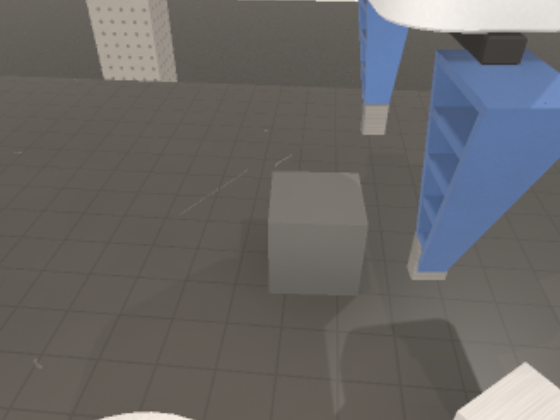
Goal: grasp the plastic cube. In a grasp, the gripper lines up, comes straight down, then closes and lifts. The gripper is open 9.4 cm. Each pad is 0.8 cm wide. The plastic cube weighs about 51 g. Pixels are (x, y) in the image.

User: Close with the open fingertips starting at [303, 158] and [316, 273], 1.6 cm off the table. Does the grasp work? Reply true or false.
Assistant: true
